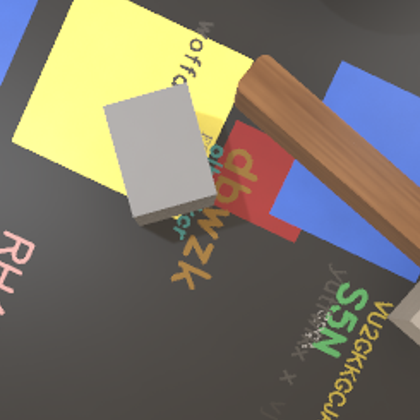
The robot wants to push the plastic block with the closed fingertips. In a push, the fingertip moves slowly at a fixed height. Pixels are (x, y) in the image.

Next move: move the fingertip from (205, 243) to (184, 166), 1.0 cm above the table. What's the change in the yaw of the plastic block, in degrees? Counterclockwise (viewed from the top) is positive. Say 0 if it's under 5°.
19
